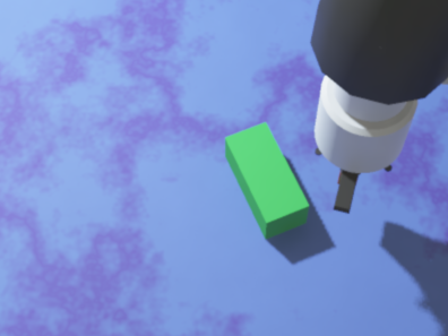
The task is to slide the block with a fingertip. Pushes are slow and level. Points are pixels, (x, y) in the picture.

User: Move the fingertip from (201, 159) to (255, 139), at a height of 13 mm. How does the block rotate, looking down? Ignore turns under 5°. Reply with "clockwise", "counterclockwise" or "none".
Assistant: clockwise

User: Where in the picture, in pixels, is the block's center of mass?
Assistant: (265, 180)

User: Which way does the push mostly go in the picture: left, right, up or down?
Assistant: right
